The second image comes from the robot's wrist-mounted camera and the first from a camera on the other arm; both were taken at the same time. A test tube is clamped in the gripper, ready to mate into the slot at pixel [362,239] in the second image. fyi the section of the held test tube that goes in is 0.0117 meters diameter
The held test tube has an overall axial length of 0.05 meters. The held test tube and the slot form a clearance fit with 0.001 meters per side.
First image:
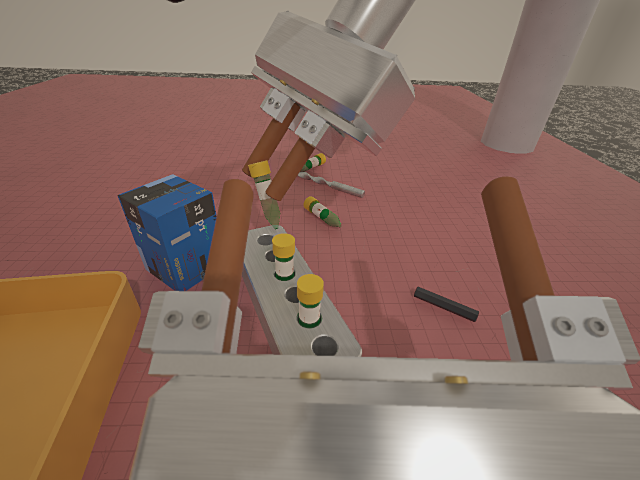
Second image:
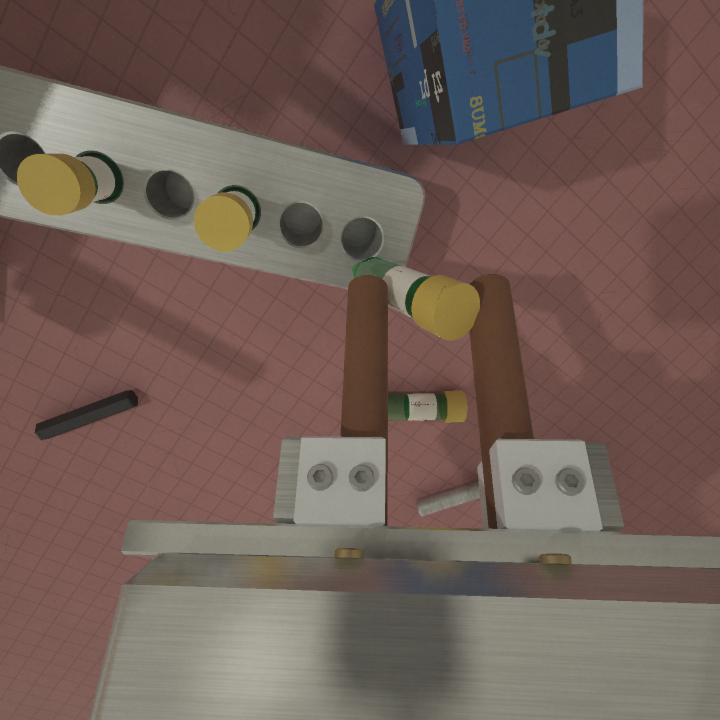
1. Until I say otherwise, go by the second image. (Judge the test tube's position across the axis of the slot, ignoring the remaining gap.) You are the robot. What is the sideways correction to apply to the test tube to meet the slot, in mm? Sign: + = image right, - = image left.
+3.1 mm
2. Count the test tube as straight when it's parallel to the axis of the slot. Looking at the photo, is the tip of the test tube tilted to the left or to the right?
To the left.
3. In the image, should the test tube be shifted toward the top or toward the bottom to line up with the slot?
Toward the top
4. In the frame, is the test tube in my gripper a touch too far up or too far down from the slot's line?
down
